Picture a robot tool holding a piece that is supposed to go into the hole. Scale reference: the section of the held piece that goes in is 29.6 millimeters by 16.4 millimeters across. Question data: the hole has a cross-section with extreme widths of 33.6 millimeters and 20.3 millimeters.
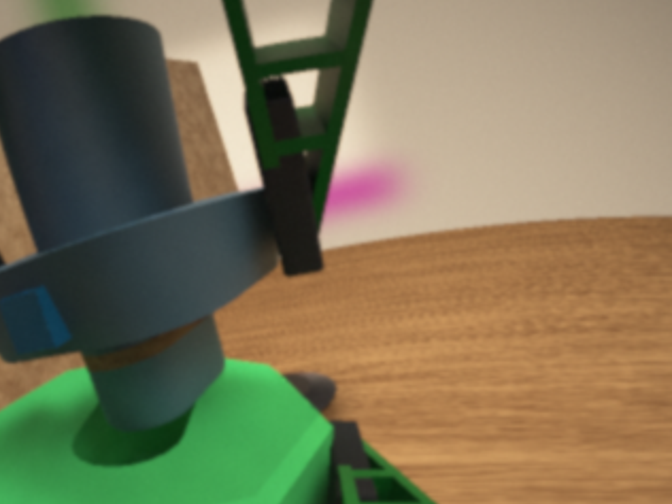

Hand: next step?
Swing the piece's rear end 10° right and 4° toward the camera, pivoting on its tip. Turn it 17° counterclockwise, as seen from its rear end. Move the piece 6.6 mm left. Then slide it straight in.
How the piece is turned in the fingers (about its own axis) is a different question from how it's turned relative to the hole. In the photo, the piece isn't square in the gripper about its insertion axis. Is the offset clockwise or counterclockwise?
Clockwise
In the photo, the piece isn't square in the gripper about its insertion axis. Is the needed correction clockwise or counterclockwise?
Counterclockwise
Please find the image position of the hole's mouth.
[137, 416]
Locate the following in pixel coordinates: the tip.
[170, 392]
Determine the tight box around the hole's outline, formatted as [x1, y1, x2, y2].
[71, 379, 197, 466]
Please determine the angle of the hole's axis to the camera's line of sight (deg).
64°
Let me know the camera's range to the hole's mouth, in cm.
9.5 cm
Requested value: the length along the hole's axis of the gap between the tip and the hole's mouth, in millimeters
3.7 mm
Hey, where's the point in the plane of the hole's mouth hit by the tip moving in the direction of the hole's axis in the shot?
[172, 409]
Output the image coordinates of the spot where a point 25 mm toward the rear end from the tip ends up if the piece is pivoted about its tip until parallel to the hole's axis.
[156, 256]
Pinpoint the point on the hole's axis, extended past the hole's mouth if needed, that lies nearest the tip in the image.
[134, 398]
